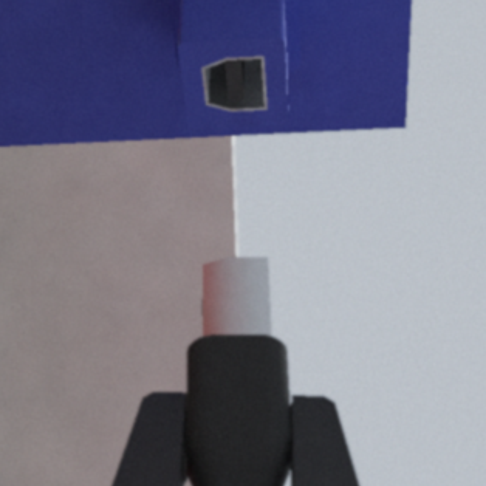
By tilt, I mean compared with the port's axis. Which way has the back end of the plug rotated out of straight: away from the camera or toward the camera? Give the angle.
Away from the camera, 2°
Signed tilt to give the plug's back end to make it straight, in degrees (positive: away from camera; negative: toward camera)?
-2°
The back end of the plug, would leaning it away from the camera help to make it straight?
No
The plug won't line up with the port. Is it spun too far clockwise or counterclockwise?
It's spun 5° too far clockwise.
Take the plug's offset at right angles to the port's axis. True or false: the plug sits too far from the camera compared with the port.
False
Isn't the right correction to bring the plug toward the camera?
No
